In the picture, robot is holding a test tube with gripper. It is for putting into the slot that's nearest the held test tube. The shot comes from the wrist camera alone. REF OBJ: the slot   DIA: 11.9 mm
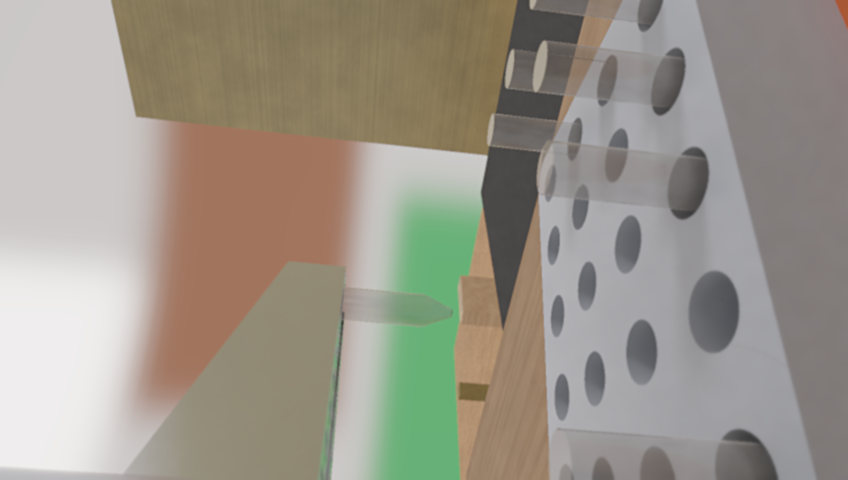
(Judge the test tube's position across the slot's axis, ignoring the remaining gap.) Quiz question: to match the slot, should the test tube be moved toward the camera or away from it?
Away from it
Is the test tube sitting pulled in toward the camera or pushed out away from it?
Pulled in toward the camera, 2.0 mm.
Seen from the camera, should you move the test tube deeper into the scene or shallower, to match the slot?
Deeper
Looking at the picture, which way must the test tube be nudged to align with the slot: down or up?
Up
